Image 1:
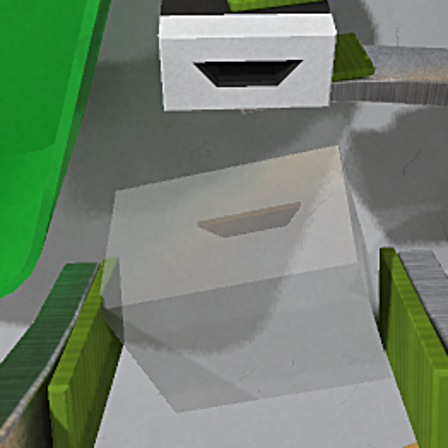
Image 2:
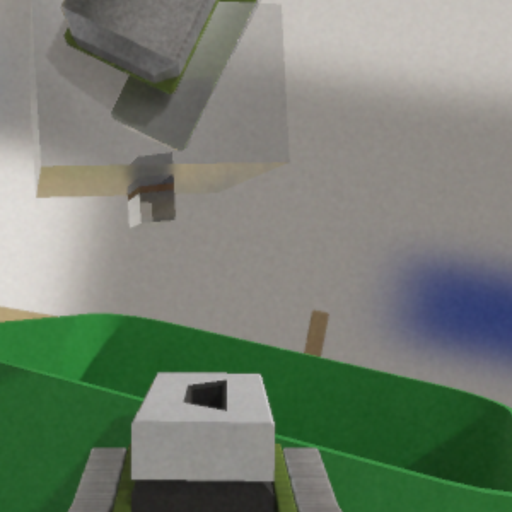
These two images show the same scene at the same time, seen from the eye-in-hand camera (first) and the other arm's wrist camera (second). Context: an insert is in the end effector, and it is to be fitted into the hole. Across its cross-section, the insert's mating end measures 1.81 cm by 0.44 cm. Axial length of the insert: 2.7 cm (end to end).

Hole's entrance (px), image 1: (247, 74)
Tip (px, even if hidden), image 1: (251, 200)
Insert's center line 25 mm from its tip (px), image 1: (255, 331)
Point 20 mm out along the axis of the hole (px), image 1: (254, 142)
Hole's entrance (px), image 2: (206, 393)
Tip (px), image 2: (149, 225)
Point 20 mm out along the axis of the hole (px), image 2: (206, 262)
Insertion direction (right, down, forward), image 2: [0.00, 1.00, 0.04]
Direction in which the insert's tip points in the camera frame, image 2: [0.05, 1.00, 0.01]
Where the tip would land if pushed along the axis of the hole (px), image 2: (149, 391)
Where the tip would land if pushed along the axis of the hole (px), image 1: (244, 108)
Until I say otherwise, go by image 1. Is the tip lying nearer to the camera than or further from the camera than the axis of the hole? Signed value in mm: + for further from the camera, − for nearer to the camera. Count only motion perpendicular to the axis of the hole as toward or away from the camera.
+9
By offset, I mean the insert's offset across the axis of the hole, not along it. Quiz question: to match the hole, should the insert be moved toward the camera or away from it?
Toward it
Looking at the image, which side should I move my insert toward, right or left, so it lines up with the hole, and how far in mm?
Right, 1 mm
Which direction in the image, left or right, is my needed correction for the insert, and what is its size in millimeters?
Right, 1 mm
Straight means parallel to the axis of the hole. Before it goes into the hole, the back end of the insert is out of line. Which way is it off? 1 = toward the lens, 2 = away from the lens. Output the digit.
2
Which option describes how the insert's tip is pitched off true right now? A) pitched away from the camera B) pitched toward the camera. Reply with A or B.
B
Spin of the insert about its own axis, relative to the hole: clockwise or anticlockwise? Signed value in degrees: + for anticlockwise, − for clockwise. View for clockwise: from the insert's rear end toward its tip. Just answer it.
+16
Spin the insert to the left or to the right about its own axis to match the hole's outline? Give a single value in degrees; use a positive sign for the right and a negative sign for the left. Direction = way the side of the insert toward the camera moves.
+16
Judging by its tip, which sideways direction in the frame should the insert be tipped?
Left
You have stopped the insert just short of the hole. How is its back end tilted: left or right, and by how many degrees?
Left, 2°
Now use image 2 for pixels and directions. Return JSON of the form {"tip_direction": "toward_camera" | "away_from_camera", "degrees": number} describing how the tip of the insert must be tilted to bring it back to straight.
{"tip_direction": "away_from_camera", "degrees": 2}
